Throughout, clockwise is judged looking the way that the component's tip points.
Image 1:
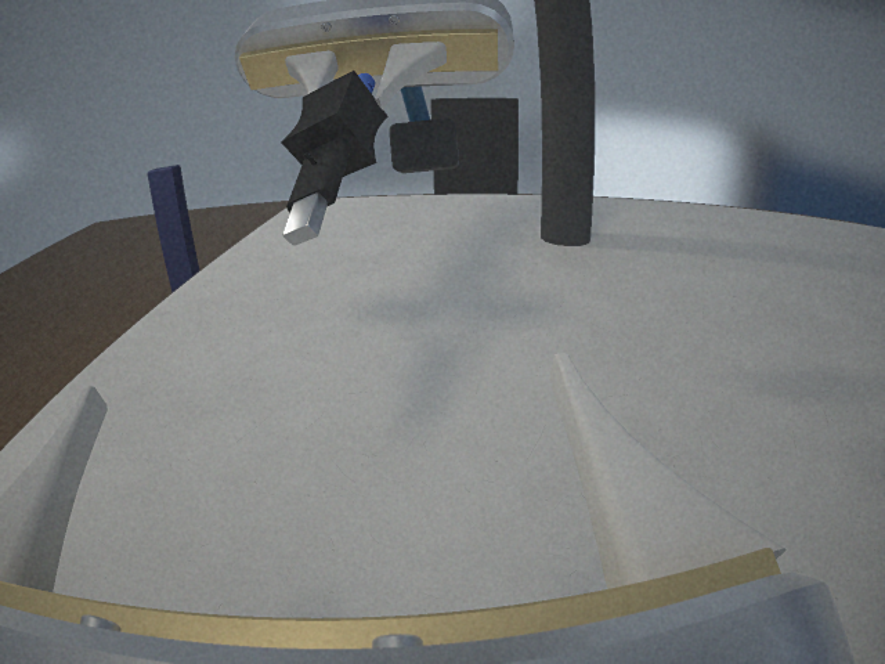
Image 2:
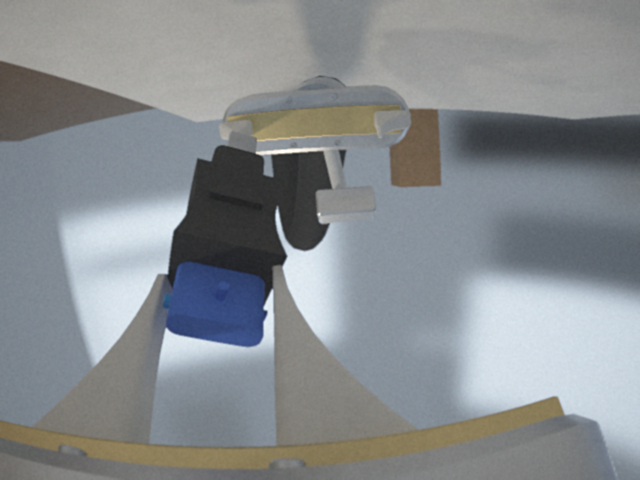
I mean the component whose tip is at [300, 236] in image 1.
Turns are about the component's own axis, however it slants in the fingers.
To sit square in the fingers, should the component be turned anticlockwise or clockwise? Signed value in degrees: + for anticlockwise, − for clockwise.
23
